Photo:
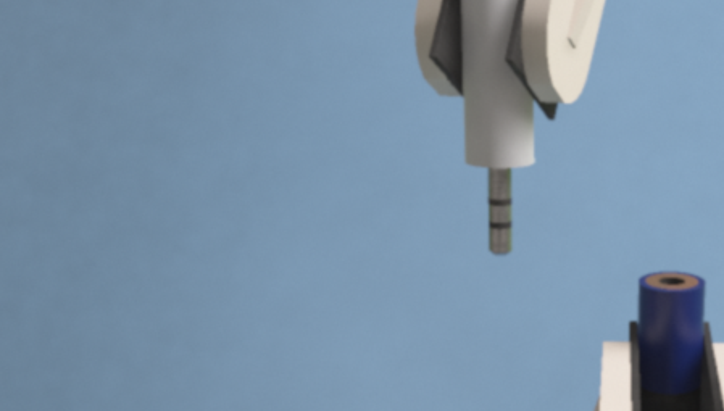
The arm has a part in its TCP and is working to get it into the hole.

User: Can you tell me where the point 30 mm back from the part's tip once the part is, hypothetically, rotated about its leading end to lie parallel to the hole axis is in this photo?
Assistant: (496, 51)
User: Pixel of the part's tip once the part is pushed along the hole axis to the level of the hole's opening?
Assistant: (500, 254)
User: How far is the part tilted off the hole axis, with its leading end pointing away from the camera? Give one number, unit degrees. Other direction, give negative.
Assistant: -0.9
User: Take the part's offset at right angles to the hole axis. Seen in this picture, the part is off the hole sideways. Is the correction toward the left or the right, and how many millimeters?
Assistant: Toward the right, 25 mm
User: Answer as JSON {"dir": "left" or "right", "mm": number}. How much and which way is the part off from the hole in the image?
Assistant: {"dir": "left", "mm": 25}
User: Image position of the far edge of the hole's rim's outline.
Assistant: (670, 277)
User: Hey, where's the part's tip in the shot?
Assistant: (500, 253)
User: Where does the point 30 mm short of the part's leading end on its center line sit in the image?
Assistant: (498, 50)
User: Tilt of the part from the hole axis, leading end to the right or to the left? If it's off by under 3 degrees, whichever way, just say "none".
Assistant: none
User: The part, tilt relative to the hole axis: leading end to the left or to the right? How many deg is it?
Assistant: left, 0.5 degrees
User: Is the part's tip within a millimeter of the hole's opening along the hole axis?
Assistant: yes
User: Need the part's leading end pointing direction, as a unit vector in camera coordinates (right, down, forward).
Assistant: [-0.02, 0.96, 0.28]
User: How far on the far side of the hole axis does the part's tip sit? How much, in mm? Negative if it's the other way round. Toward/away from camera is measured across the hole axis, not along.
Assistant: 13
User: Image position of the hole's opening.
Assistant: (672, 281)
